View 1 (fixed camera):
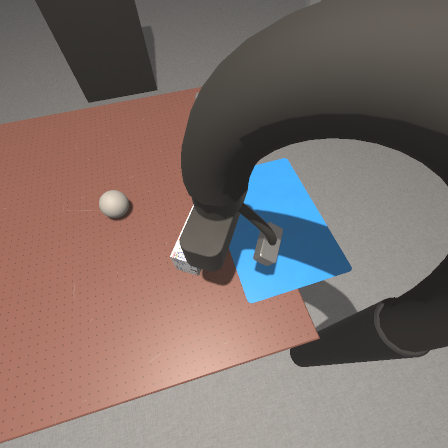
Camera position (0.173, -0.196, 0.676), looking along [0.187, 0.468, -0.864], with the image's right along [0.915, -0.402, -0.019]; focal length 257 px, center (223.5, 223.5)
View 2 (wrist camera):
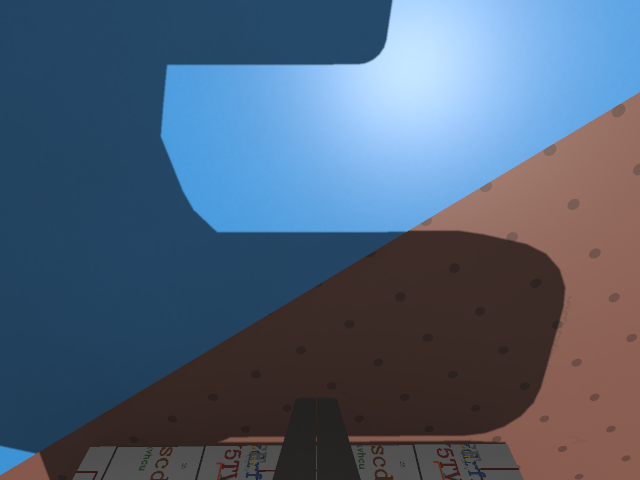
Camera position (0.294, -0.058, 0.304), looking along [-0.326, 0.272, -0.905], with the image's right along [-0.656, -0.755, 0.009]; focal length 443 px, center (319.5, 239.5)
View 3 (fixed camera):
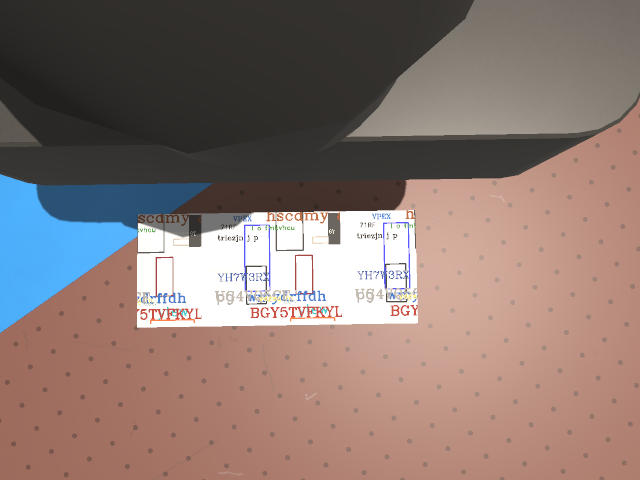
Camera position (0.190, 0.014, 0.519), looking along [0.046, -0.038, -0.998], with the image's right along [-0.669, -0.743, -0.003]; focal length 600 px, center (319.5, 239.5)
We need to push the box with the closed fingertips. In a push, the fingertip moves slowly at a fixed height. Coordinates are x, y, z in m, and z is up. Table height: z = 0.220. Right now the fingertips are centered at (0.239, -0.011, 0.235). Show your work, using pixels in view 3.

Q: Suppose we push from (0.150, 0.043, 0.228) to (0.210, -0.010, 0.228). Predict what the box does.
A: Center of mass: (281, 269)
Path: (334, 379) to (331, 212)
Looking along the push, its line passes 0.023 m right of the center of mass.
Pushing on the right turns it counterclockwise.
Answer: It slides, and turns counterclockwise by about 45° (seen from above).
